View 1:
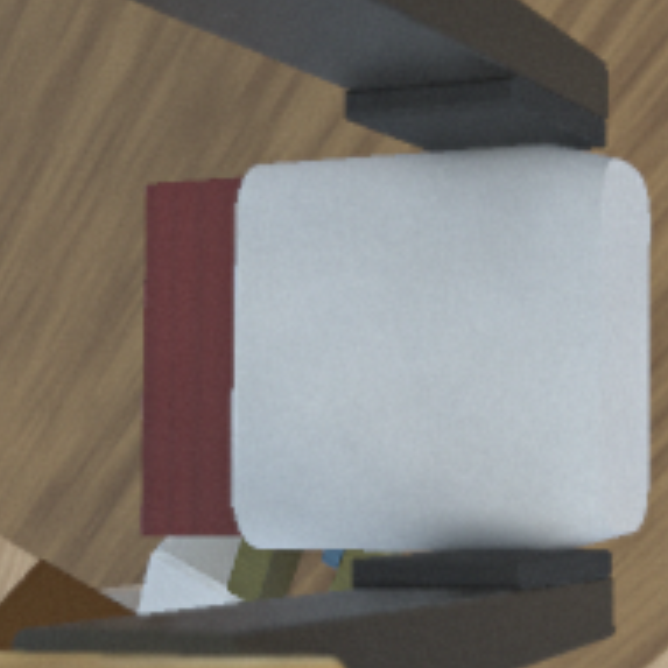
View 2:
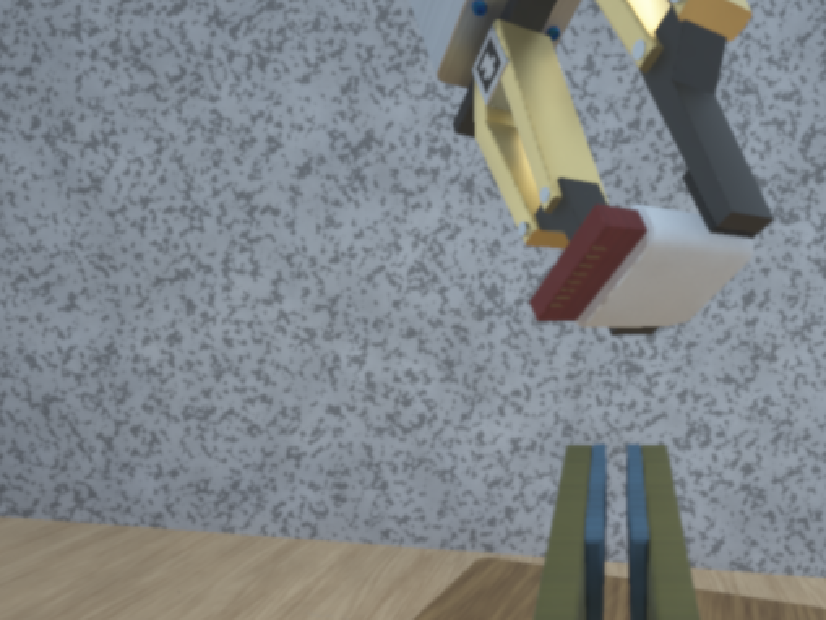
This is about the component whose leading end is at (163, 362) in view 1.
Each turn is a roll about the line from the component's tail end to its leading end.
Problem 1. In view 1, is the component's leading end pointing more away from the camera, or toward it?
Away
